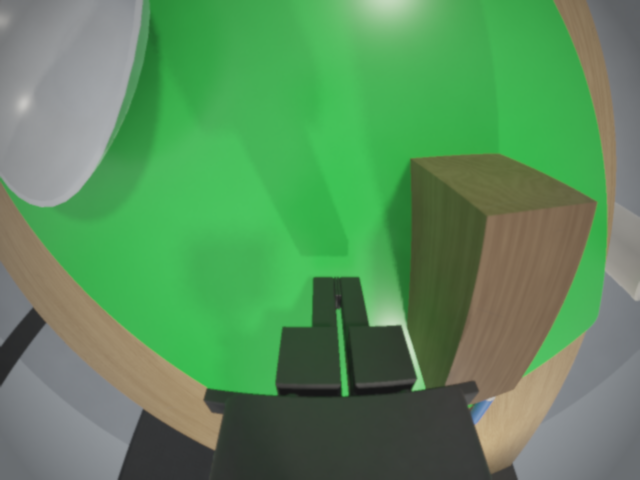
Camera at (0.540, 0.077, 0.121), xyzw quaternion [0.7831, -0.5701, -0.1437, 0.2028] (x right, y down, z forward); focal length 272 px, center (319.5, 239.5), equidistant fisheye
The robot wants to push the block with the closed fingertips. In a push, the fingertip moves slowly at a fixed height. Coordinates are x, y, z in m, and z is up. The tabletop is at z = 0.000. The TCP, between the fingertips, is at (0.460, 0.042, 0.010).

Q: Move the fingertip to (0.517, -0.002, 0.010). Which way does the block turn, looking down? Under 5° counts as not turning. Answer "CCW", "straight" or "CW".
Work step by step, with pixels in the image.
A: The push goes from (336, 283) to (459, 212).
In the image, it goes mostly right.
The center of mass is at (478, 288). Projected to the push's height, it's at (459, 262).
The push's line passes above the center of mass.
Pushing right, above the center of mass, turns it clockwise.
Answer: CW

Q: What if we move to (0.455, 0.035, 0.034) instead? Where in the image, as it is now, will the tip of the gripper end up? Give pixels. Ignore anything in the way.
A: (349, 326)

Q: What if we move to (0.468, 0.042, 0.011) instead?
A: (342, 272)

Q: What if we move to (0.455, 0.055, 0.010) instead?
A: (309, 284)
